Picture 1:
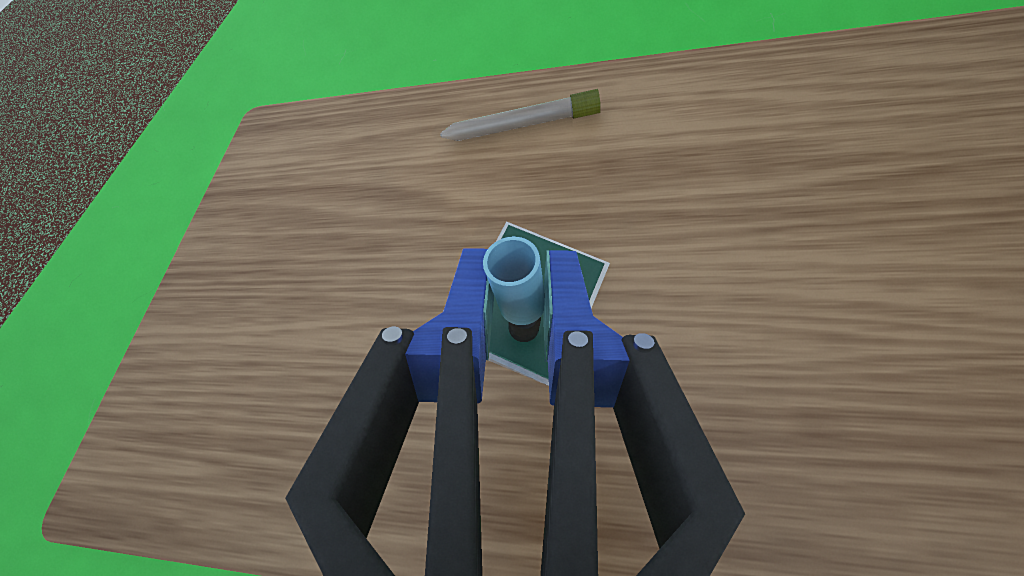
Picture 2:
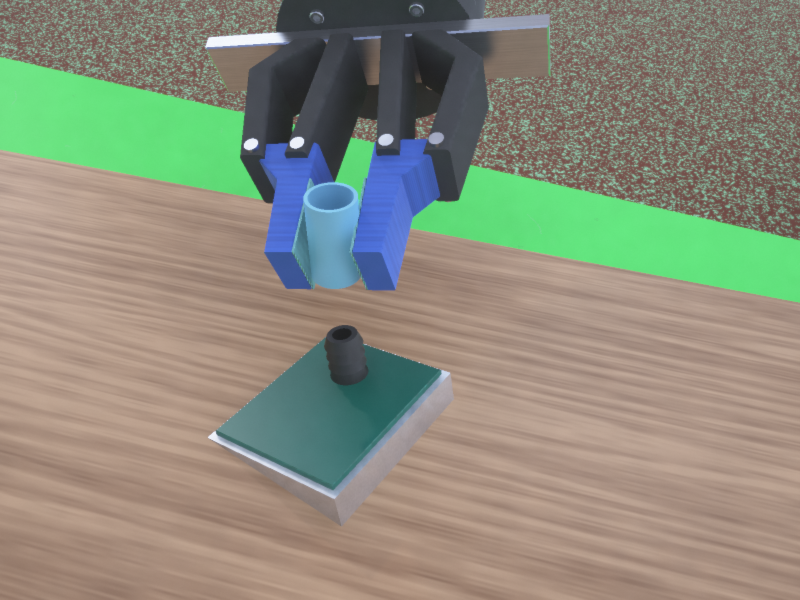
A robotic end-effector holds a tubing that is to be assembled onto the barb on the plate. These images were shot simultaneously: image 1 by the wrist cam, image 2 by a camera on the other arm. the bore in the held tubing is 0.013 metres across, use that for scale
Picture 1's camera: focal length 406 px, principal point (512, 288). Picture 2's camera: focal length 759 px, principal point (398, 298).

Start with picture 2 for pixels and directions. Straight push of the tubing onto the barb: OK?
Not yet. Tilt the tubing's back end 5° left and 8° away from the camera, pivoting on its leading end. Shift the tubing 1.9 mm left and 1.7 mm toward the camera. Then slide it straight on.
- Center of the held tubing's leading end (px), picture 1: (522, 303)
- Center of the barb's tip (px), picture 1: (524, 316)
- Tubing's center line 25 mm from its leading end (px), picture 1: (512, 264)
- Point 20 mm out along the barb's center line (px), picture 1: (526, 298)
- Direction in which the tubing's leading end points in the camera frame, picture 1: [0.13, 0.45, 0.88]
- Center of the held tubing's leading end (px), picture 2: (336, 273)
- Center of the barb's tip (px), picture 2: (341, 334)
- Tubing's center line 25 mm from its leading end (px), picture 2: (331, 203)
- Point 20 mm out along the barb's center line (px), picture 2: (331, 280)
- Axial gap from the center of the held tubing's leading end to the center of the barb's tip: 20.9 mm
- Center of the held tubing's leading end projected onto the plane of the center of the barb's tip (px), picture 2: (347, 329)
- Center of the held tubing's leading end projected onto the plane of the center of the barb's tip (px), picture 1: (521, 321)
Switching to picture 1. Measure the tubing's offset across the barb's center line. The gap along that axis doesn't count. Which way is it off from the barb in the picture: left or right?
Left
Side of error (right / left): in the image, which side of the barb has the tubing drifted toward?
Left
